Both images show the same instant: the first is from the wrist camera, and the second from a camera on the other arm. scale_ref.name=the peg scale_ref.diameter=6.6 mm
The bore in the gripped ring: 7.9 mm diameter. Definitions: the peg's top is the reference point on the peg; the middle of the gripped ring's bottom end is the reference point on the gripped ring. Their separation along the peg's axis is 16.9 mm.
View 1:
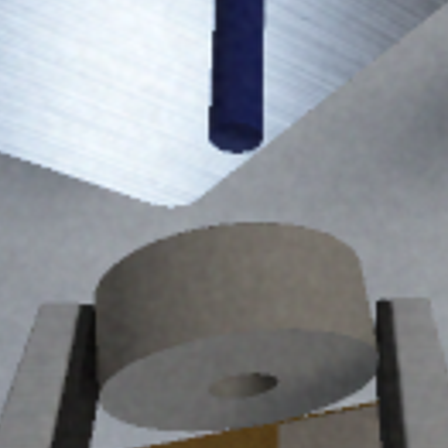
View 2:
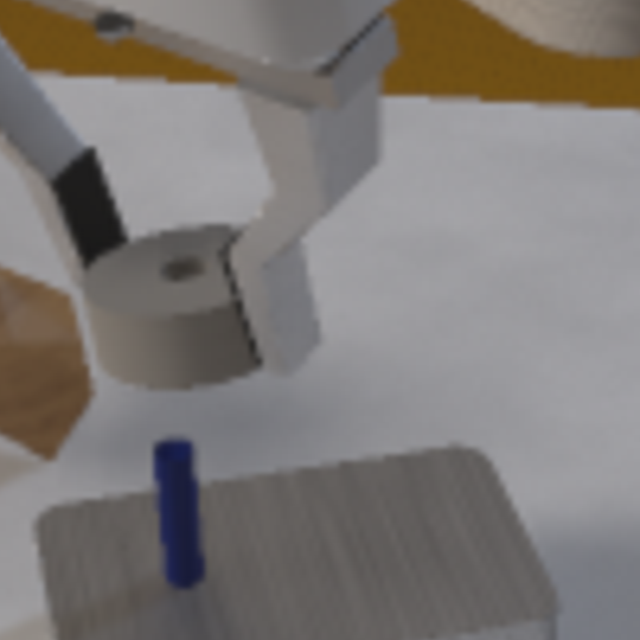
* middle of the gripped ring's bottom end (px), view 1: [230, 288]
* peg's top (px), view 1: [235, 138]
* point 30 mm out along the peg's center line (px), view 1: [228, 372]
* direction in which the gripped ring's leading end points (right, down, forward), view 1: [-0.16, -0.87, 0.46]
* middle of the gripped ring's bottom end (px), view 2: [198, 341]
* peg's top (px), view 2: [173, 449]
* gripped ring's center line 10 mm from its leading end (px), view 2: [187, 283]
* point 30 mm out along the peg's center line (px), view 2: [157, 284]
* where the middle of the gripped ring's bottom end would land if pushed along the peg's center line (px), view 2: [205, 431]
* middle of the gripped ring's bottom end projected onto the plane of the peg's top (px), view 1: [234, 169]

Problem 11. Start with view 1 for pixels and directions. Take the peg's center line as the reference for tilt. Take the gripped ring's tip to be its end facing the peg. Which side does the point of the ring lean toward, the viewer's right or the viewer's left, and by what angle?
The viewer's left, 8°

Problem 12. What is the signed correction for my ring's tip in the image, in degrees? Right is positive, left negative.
8°

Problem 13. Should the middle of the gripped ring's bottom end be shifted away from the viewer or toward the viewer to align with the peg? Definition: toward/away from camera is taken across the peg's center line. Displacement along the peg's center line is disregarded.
toward

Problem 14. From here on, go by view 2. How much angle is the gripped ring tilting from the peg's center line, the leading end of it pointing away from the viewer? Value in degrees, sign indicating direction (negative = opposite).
-6

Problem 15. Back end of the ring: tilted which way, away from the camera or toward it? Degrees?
Away from the camera, 6°

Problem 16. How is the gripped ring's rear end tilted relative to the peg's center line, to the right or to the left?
left

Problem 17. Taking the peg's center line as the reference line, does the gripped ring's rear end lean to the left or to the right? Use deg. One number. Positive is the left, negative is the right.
6
